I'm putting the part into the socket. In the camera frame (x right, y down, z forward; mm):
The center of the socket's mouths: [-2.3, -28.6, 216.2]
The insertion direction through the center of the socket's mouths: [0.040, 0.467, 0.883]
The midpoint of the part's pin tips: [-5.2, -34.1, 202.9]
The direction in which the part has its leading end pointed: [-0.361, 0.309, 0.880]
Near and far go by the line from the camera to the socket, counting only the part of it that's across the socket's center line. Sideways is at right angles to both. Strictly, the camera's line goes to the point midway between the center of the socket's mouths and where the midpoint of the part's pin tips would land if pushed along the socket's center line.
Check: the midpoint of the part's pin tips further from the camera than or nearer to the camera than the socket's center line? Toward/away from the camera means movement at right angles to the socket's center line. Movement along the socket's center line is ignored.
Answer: nearer

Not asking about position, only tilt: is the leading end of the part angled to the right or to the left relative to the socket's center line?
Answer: left

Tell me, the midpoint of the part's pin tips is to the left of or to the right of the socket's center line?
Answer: left

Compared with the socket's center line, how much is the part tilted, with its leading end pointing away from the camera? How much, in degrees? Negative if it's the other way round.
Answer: +11
